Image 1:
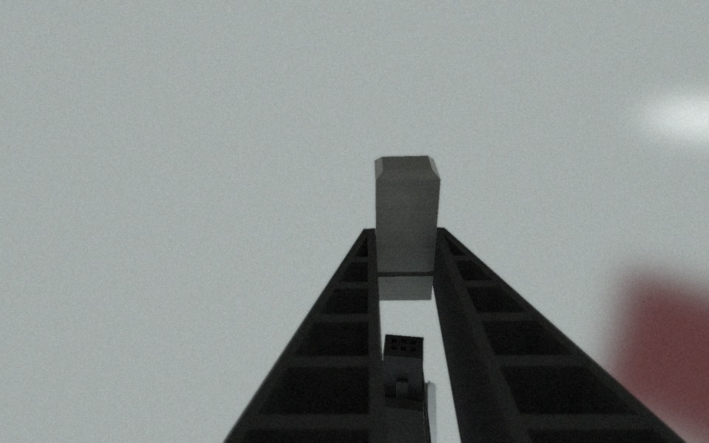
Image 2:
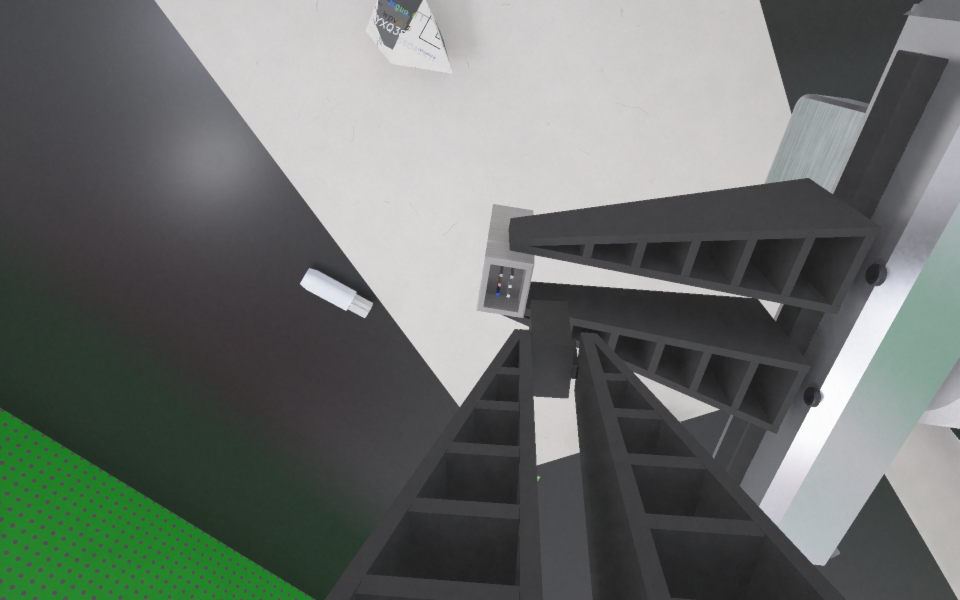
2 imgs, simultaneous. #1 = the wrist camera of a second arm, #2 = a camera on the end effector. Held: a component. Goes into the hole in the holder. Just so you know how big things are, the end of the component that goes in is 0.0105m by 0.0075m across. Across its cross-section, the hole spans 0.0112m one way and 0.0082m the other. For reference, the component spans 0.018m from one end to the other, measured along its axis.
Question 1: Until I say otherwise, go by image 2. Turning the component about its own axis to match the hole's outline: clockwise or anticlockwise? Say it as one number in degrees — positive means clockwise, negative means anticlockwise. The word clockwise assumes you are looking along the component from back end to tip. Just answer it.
7

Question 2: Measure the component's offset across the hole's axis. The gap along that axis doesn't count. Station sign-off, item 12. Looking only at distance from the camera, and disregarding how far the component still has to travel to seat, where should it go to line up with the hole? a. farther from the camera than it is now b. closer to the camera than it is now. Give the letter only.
b

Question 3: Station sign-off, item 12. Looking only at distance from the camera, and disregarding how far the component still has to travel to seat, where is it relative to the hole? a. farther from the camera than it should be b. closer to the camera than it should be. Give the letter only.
a
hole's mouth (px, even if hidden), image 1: [402, 287]
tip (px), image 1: [403, 345]
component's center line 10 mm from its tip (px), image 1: [402, 370]
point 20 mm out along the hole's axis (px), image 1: [400, 340]
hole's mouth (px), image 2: [504, 288]
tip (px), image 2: [547, 321]
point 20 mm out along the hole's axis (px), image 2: [501, 335]
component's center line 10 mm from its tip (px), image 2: [548, 347]
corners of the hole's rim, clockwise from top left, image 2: [490, 264], [526, 269], [518, 312], [483, 306]
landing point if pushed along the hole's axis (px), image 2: [545, 295]
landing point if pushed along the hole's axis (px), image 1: [404, 312]
